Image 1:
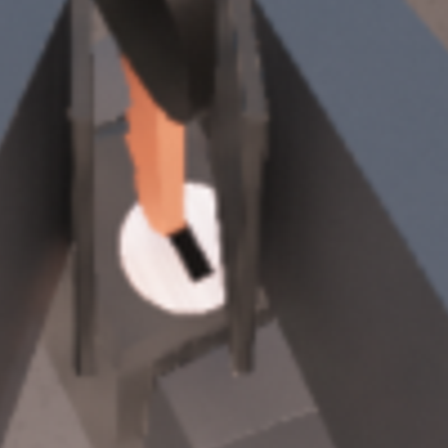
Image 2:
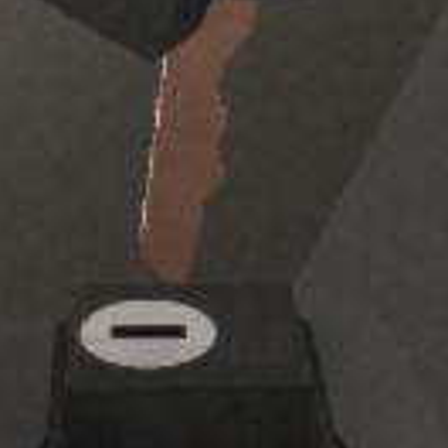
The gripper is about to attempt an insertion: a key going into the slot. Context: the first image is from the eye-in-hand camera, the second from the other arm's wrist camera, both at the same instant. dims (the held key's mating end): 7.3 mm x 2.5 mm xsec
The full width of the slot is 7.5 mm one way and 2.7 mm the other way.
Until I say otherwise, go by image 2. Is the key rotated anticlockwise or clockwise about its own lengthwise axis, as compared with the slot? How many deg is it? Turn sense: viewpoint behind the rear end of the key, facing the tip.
Anticlockwise, 1°
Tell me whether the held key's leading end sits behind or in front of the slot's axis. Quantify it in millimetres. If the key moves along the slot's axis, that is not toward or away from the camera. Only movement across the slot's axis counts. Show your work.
Image 2: tip at (173, 275), slot at (147, 332)
Image 1: tip at (157, 215), slot at (187, 246)
Let g be the gap along the axis, d the offset away from image 2's camera, and s the offset to the right in image 2
s ≈ 2.5 mm
In image 2 it looks 5.5 mm out along the axis: 0.87 g + 0.49 d - 0.01 s = 5.5
In image 1 it looks -3.3 mm across the axis (right is positive): -0.83 d - 0.55 s = -3.3
Solving: g = 5.0 mm, d = 2.3 mm
=> Behind, 2.3 mm
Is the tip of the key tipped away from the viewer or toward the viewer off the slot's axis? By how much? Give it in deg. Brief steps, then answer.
If it were straight, the key would be seen about 63° from end-on
It's seen about 63° from end-on
Its rear end leans 63 - 63 = 0°
=> 0°
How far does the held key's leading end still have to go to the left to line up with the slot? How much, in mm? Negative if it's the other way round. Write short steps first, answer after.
Tip at (173, 275), slot at (147, 332)
Gap along the axis ≈ 5.1 mm
Pushed straight in, it lands at (172, 321)
Its miss has a component of 25.0 px to the right
Scale that way ≈ 10.08 px/mm
Offset = 25.0 / 10.08 = 2.5 mm
=> +2.5
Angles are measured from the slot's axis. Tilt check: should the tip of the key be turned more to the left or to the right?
right
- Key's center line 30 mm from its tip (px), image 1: (147, 46)
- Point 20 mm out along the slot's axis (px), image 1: (196, 168)
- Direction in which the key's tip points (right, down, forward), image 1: [0.06, 0.66, 0.75]
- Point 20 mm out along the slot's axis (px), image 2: (147, 139)
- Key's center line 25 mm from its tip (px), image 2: (210, 25)
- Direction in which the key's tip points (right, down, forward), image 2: [-0.13, 0.88, 0.46]
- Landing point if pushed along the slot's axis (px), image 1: (156, 234)
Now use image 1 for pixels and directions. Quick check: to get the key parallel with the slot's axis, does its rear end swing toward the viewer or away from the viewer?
Toward
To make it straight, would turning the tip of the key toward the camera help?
No
